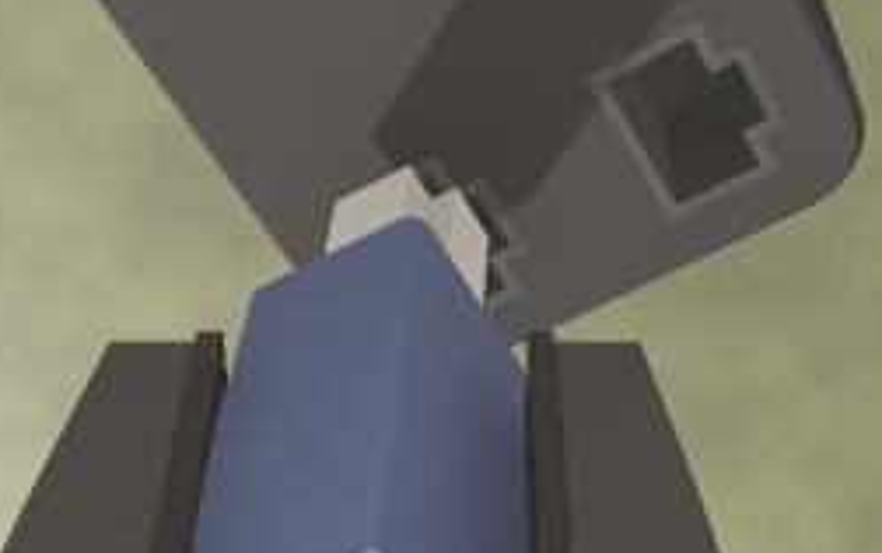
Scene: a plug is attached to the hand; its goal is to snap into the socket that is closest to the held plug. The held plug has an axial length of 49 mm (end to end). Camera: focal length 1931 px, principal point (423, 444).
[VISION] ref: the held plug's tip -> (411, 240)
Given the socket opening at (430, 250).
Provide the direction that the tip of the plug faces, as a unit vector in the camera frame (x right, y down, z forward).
[0.07, -0.58, 0.81]

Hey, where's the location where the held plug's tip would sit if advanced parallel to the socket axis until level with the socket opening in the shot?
(412, 220)

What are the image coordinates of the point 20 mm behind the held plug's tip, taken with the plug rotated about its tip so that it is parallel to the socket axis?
(404, 387)

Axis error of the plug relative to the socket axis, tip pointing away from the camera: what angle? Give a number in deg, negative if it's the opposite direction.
1

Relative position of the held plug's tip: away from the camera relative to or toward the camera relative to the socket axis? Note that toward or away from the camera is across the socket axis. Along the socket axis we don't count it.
toward

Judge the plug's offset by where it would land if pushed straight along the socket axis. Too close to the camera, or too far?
Too close.

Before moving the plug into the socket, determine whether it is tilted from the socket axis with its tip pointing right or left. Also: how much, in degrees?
right, 3 degrees

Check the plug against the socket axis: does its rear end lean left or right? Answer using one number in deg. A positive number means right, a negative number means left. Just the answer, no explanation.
-3
